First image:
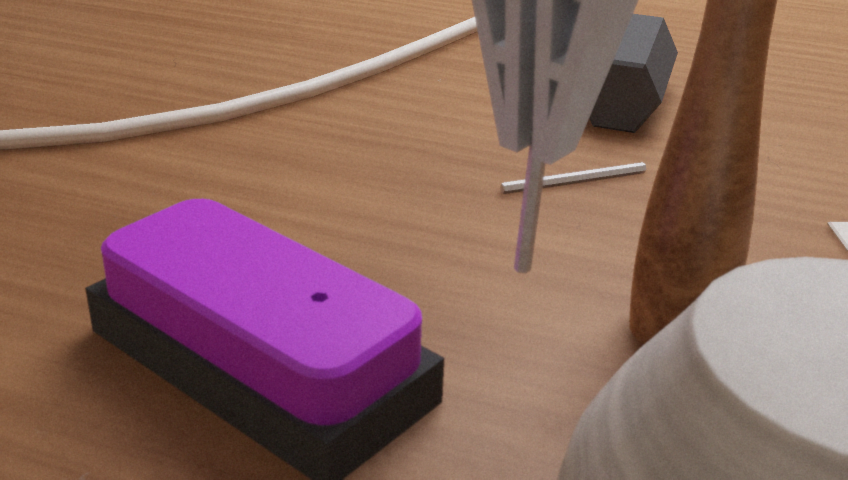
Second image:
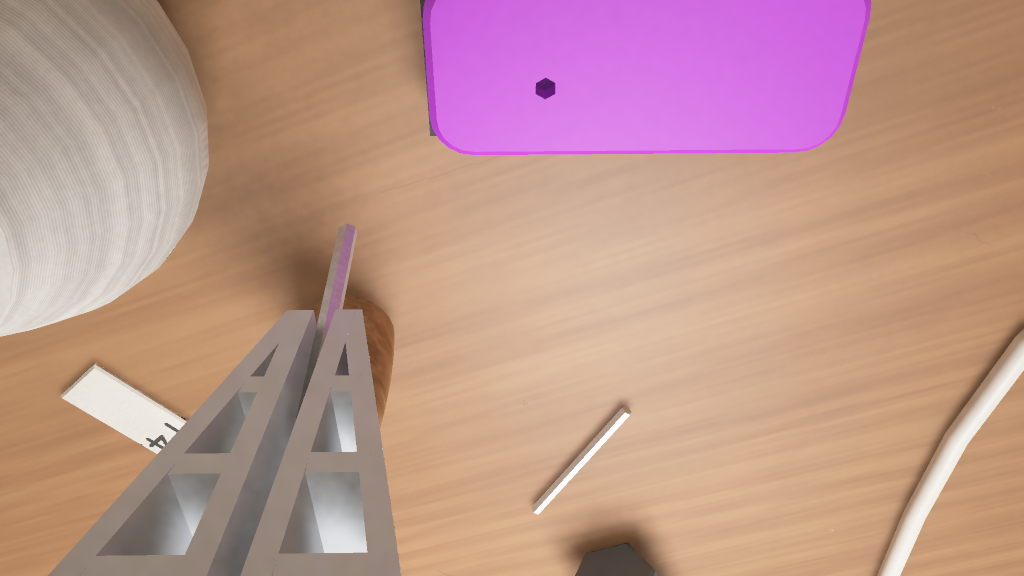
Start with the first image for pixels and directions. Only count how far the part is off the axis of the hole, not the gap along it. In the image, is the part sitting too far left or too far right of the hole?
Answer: Right
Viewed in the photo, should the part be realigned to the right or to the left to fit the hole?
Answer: Left
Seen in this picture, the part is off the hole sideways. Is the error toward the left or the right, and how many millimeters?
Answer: Toward the right, 40.9 mm
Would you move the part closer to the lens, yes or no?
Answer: No
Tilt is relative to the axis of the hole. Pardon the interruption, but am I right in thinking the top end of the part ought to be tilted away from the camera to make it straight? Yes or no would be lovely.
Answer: No
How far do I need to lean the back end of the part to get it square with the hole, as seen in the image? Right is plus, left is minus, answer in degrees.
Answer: -2.5°
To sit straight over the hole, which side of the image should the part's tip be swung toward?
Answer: Right
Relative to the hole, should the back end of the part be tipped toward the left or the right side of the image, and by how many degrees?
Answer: Toward the left side, 2.5 degrees
